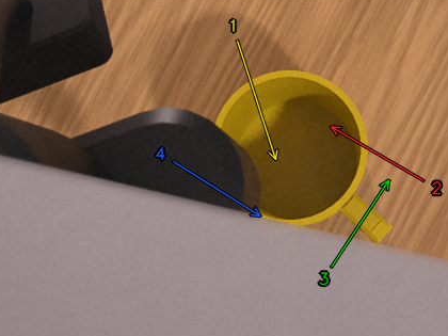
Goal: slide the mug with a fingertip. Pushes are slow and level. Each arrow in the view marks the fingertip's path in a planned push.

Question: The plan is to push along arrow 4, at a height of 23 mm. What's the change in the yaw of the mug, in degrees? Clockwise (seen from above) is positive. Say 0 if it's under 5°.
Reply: -32
